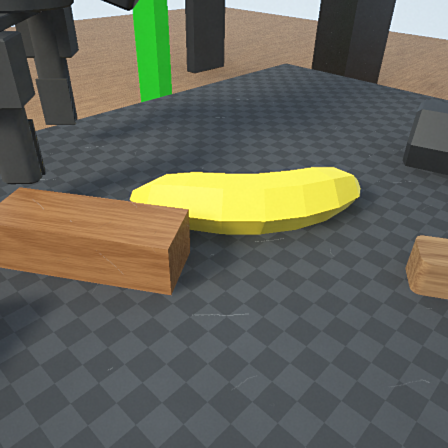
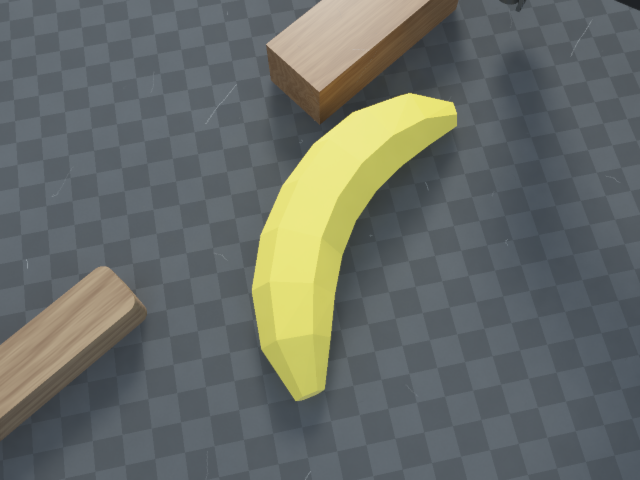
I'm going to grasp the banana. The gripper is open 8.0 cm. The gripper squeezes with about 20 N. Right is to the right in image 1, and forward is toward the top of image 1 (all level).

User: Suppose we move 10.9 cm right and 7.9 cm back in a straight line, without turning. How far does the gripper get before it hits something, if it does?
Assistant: About 2.8 cm
